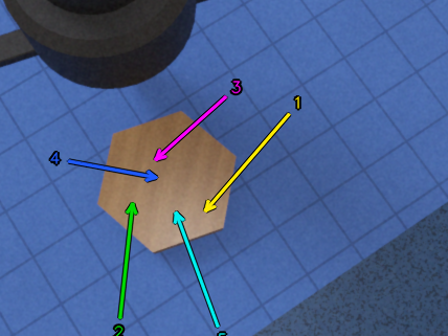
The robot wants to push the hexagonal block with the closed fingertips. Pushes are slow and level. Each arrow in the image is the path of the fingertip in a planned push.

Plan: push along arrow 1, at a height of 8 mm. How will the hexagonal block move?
It slides, and turns clockwise by about 30° (seen from above).
